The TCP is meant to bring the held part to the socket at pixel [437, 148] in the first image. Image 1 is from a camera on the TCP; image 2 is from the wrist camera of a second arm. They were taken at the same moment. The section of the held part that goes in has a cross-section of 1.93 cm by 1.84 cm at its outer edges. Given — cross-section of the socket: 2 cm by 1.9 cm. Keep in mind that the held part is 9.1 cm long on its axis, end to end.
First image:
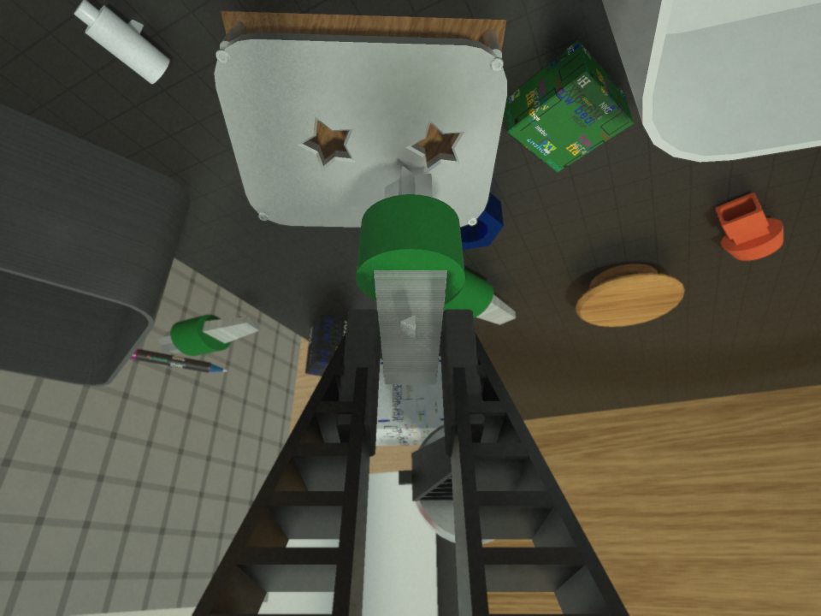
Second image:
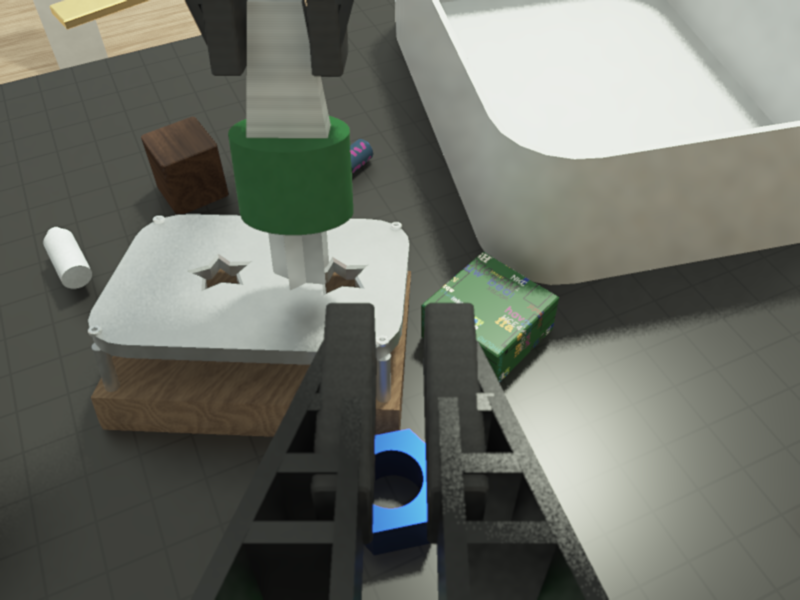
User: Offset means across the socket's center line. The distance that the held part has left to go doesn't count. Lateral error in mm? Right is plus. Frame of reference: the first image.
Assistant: -11.0 mm

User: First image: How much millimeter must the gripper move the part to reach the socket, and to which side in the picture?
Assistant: 11.0 mm to the right

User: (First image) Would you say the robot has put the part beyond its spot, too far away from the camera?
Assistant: Yes
